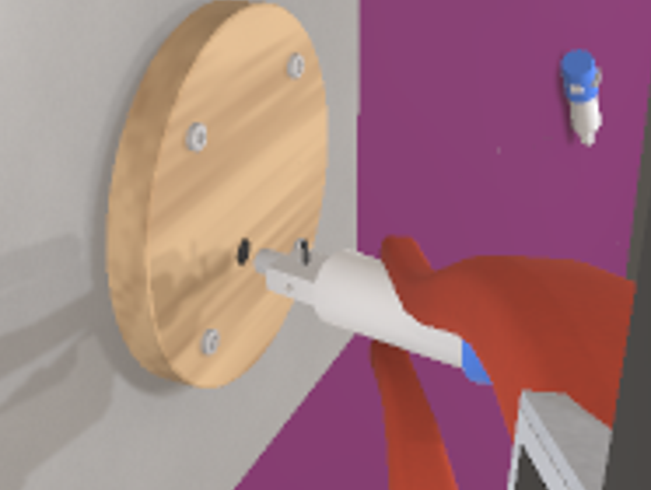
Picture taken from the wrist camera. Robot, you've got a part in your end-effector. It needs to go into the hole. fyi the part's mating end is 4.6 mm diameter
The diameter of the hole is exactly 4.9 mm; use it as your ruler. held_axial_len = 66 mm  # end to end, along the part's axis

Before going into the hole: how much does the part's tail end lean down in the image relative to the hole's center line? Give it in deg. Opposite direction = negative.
+5
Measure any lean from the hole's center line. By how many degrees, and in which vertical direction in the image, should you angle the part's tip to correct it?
5° down
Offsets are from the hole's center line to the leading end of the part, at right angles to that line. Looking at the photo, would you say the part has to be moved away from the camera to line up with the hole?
Yes
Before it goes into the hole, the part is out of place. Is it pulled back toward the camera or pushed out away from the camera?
Pulled back
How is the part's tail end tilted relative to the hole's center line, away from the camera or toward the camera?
toward
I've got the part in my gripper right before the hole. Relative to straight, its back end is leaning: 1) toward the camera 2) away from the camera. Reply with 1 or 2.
1
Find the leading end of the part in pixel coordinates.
(263, 260)
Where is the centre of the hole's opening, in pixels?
(243, 252)
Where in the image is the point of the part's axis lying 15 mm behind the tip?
(330, 283)
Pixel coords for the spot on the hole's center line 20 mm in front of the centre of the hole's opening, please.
(350, 274)
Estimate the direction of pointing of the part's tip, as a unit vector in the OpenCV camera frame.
[-0.70, -0.22, 0.68]
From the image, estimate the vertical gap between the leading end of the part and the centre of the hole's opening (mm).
4.9 mm
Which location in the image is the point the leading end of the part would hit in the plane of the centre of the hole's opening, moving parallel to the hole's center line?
(237, 255)
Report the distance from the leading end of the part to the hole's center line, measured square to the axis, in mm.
2.3 mm
